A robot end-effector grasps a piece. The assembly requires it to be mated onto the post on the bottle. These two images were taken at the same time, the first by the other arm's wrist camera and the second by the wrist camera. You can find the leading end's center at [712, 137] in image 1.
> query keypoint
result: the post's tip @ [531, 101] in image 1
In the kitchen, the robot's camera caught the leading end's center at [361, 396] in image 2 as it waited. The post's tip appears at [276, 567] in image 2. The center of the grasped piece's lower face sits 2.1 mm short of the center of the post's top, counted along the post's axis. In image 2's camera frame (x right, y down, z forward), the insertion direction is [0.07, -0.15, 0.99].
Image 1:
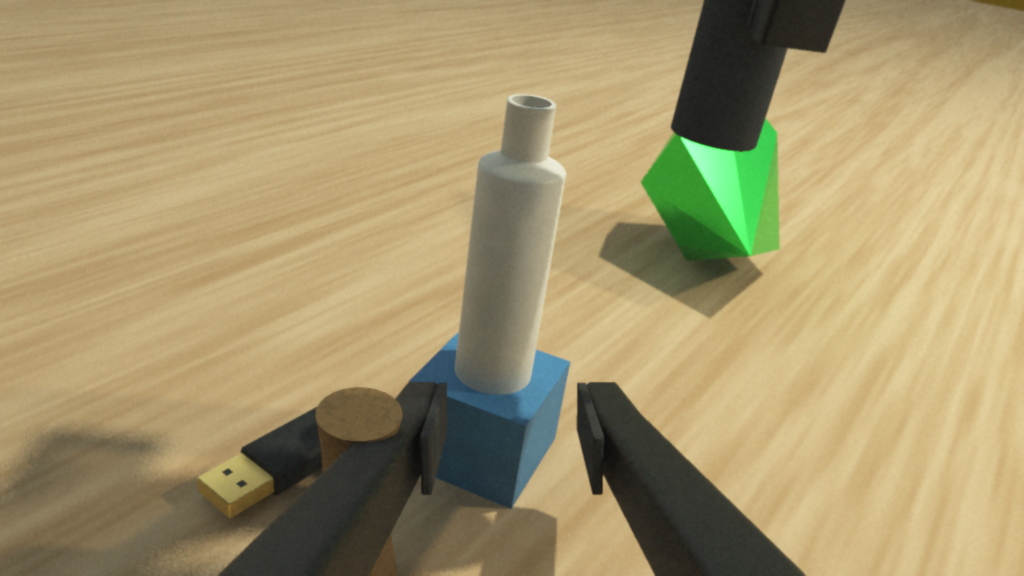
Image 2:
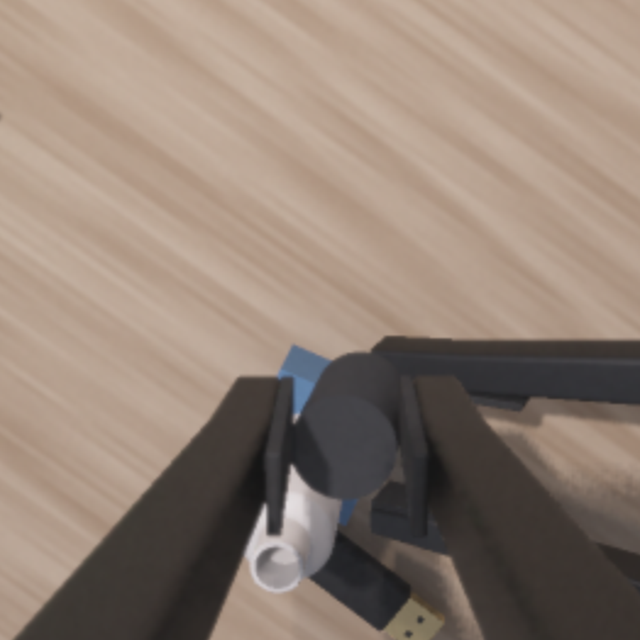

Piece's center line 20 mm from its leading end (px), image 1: [744, 29]
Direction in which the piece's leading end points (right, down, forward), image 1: [-0.17, 0.87, 0.46]
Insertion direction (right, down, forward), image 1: [-0.13, 0.87, 0.48]
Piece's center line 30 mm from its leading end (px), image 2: [344, 444]
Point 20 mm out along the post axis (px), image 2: [261, 618]
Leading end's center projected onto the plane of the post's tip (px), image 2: [361, 392]
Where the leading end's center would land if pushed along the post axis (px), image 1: [710, 147]
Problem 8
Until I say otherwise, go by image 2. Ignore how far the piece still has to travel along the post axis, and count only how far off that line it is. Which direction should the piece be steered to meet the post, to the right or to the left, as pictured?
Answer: It should be steered to the left.
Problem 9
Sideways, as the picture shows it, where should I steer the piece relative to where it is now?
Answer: Further left
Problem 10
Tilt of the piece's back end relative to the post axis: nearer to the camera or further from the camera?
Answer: Nearer
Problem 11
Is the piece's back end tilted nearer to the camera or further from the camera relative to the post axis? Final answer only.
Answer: Nearer
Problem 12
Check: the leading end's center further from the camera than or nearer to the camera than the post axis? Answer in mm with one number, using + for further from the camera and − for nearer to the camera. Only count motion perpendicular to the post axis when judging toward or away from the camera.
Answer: -36.9
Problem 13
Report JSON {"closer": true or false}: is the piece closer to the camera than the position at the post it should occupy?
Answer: {"closer": true}
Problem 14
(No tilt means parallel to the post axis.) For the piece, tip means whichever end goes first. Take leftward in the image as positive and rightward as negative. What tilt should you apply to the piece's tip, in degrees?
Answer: 2.1°
